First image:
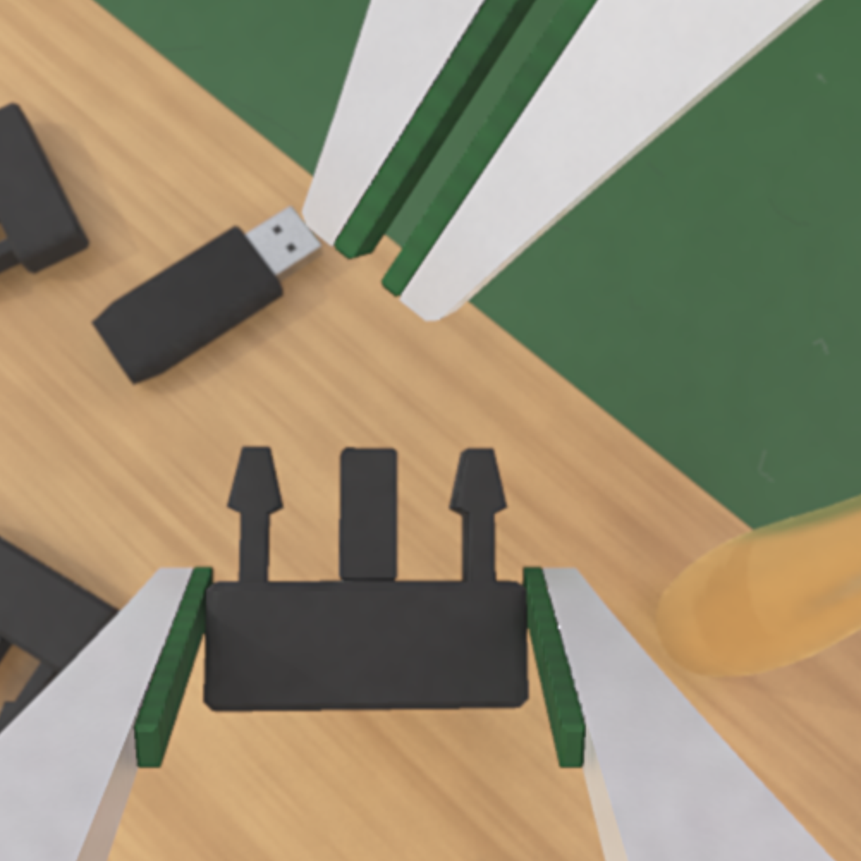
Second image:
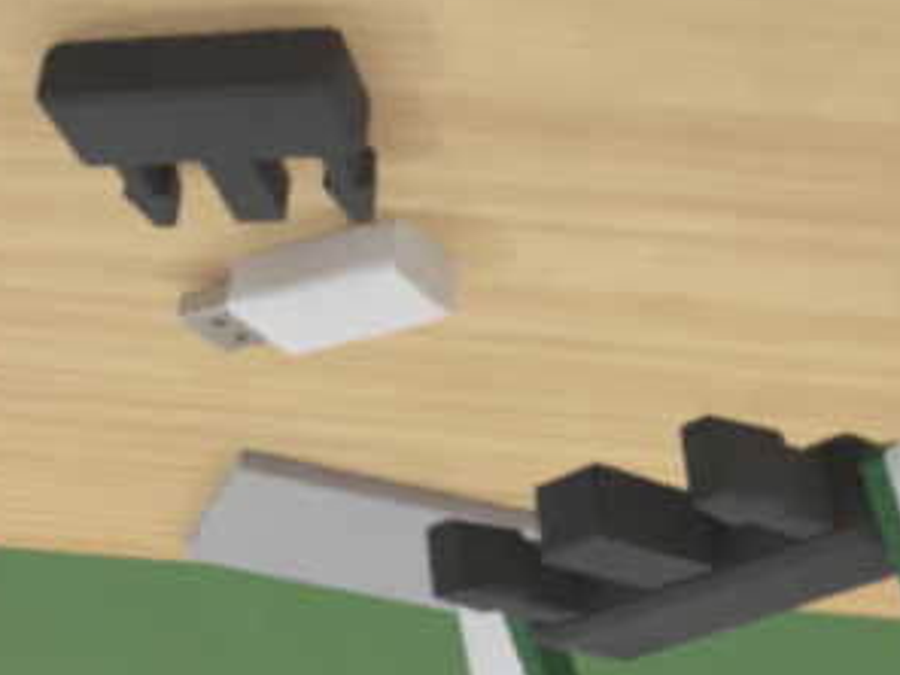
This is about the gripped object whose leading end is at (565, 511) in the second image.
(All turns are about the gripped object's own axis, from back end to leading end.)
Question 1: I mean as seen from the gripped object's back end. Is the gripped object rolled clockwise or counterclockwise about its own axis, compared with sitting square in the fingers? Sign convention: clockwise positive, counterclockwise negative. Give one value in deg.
5
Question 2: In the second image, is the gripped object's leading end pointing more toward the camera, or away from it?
Toward
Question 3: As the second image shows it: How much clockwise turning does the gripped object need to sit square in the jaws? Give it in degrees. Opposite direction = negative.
5
